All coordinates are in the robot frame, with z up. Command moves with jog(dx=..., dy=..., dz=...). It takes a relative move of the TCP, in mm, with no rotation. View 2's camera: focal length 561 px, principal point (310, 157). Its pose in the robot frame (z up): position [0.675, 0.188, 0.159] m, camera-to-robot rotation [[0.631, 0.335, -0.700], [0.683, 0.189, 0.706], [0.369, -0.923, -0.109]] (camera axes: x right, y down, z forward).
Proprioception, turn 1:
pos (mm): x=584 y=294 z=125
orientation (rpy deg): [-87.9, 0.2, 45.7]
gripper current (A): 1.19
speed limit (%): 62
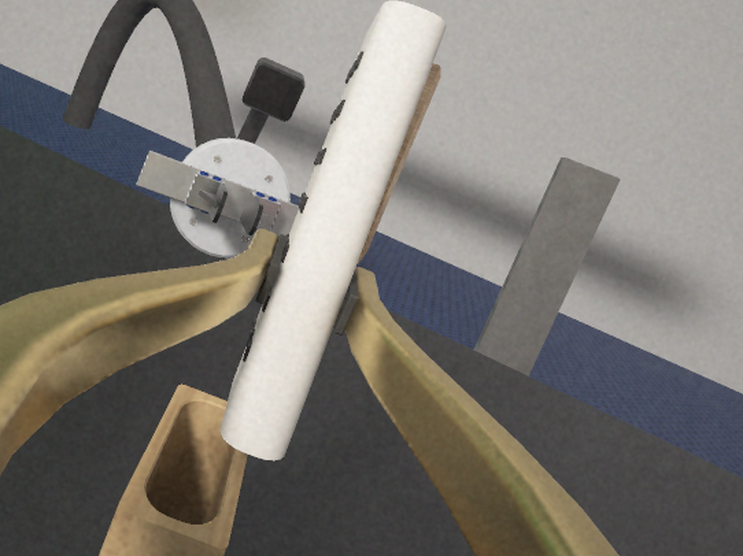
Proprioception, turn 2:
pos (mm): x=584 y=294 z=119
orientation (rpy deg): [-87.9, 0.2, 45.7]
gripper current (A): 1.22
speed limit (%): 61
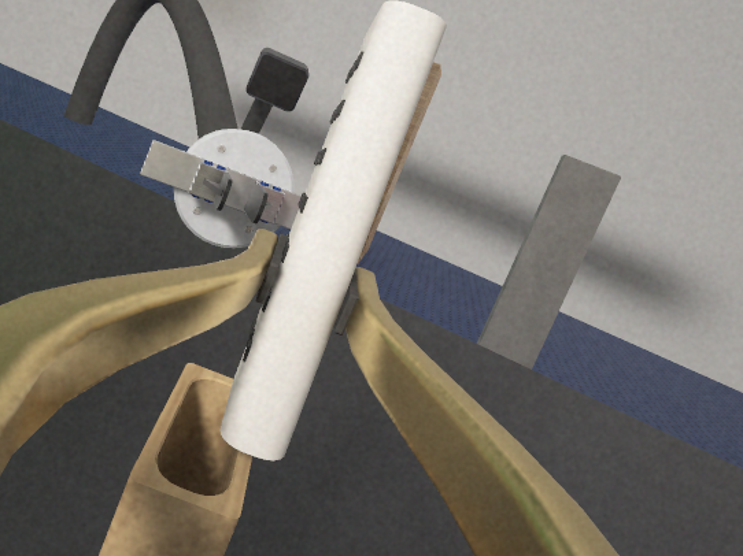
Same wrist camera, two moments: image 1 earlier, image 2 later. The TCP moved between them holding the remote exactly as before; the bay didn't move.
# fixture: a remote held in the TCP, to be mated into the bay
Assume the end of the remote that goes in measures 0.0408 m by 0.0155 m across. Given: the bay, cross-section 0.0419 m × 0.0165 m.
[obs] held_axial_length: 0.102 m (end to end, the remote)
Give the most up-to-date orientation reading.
[-87.9, 0.2, 45.7]
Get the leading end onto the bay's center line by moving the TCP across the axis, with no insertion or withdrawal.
jog(dx=-2, dy=-11, dz=0)
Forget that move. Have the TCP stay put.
jog(dx=0, dy=0, dz=0)
